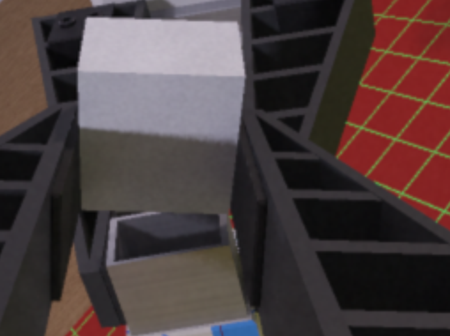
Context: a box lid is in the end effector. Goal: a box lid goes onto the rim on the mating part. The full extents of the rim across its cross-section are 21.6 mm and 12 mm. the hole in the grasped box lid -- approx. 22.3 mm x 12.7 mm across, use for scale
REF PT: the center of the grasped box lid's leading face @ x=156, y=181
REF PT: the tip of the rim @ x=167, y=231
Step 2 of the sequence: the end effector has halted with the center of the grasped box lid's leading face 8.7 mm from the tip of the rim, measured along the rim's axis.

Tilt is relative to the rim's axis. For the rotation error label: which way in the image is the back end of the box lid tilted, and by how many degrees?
Right, 14.2°
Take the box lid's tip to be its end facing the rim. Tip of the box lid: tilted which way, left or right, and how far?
14.2° to the left
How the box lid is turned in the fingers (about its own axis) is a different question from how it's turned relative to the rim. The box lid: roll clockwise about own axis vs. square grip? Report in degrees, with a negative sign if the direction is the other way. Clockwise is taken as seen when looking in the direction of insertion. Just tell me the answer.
0.0
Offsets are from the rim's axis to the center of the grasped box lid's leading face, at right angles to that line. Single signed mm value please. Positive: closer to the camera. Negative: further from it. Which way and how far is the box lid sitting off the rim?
-3.2
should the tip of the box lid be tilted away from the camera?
no
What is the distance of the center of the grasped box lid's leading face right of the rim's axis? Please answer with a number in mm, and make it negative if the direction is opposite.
0.7
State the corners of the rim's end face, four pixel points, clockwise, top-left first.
x=110, y=219, x=224, y=198, x=229, y=245, x=106, y=266
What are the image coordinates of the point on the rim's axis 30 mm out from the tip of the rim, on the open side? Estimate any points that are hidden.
x=124, y=92
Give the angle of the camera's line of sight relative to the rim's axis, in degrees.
48.8°
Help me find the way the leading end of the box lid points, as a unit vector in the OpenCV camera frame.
[-0.04, 0.84, 0.54]
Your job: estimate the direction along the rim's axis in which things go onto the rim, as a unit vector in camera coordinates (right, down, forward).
[0.23, 0.86, 0.46]
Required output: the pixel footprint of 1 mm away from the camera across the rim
3.8
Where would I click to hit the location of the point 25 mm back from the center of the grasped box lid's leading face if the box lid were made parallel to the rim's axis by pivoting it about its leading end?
x=119, y=62
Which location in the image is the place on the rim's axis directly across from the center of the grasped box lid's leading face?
x=155, y=194
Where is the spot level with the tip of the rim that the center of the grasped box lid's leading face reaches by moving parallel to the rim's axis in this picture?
x=167, y=218
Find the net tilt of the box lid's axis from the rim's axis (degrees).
16.1°
